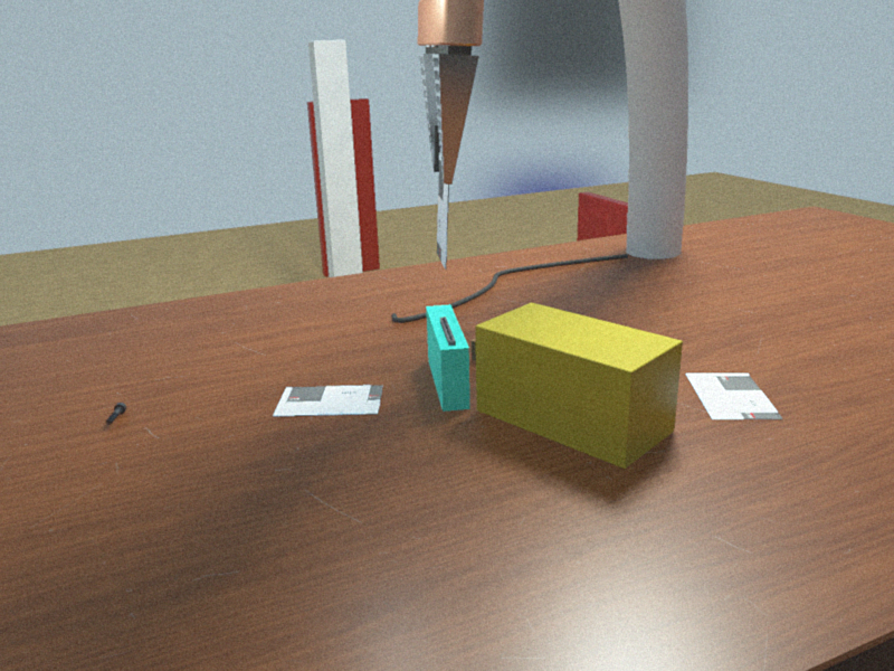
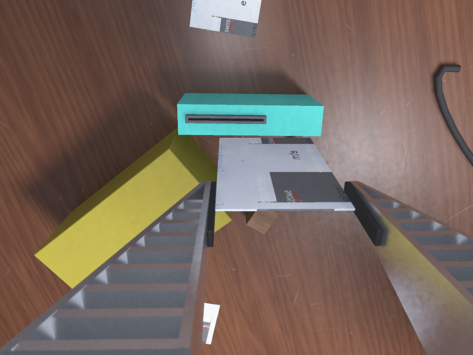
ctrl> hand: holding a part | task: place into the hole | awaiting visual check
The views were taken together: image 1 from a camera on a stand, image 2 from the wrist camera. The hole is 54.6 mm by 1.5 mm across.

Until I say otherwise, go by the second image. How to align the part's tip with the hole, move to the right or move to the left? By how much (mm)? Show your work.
Leading end at (264, 138), hole at (225, 119)
Gap along the axis ≈ 51.8 mm
Pushed straight in, it lands at (258, 119)
Its miss has a component of 32.2 px to the right
Scale that way ≈ 1.38 px/mm
Offset = 32.2 / 1.38 = 23.3 mm
=> left, 23.3 mm
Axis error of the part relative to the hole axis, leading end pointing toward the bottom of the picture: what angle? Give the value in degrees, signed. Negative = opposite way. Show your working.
Leading end at (264, 138)
50 mm back along its center line: (274, 172)
If it were straight, that would be at (274, 166)
The difference has a component of 6.3 px toward the bottom of the picture
At about 2.0 px/mm, that's 6.3 / 2.0 = 3.2 mm
Its tail end leans asin(3.2 / 50) = 4° that way, so its leading end points toward the top of the picture
=> -4
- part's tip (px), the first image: (441, 261)
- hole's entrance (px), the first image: (447, 328)
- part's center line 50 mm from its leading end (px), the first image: (443, 201)
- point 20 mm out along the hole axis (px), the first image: (446, 305)
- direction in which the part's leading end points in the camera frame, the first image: [-0.03, 0.93, 0.35]
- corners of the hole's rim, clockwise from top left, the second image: (189, 118), (262, 119), (262, 121), (189, 120)
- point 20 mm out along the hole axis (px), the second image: (225, 126)
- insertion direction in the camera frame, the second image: [-0.02, -0.34, 0.94]
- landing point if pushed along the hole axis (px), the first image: (443, 319)
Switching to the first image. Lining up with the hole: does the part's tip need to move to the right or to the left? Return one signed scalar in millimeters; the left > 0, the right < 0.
-3.2
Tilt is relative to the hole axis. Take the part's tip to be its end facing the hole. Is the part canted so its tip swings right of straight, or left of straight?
Left
